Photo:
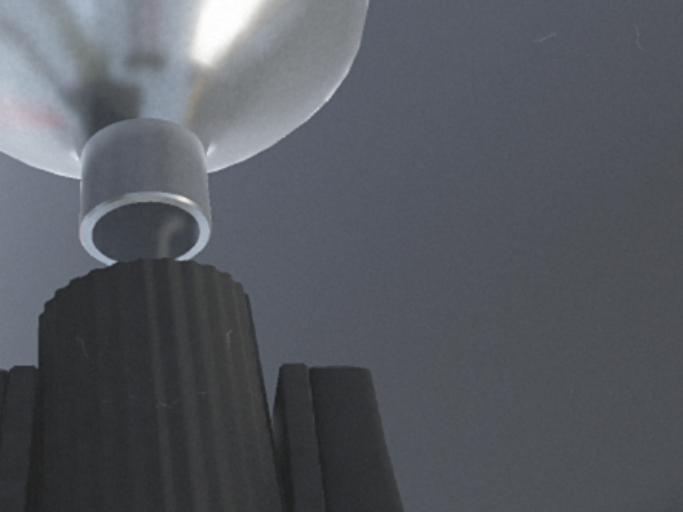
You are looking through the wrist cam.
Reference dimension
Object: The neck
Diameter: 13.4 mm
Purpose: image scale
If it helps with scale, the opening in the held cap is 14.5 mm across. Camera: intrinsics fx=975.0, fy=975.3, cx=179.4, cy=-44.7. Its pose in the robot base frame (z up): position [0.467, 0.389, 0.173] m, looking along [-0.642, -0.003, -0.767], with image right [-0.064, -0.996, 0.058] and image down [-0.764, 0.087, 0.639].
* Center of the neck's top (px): (146, 234)
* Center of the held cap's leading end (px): (145, 319)
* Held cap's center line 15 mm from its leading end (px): (159, 486)
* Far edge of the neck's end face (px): (147, 271)
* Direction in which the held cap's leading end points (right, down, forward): [-0.11, -0.63, 0.77]
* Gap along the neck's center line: 8.8 mm
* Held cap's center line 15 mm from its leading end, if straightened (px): (150, 487)
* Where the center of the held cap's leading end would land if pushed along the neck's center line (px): (142, 238)
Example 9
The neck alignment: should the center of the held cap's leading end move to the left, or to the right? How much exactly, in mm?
Right, 0.4 mm
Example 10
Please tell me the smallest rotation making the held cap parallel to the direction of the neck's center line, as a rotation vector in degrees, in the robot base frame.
[-3, 0, 0]
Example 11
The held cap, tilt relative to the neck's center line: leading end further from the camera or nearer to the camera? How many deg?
0 degrees
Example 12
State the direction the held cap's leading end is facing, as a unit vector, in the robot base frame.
[0.00, 0.05, -1.00]
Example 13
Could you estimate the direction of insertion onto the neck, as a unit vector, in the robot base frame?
[0.00, 0.00, -1.00]
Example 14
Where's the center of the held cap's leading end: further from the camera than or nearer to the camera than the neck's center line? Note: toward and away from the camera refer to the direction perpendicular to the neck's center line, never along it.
Further
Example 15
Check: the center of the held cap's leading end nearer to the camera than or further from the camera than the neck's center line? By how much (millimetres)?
Further, 0.6 mm
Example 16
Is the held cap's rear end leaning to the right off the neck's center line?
Yes
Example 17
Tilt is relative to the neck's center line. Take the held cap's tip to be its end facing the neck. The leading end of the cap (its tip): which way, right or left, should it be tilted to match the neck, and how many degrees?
Right, 3°
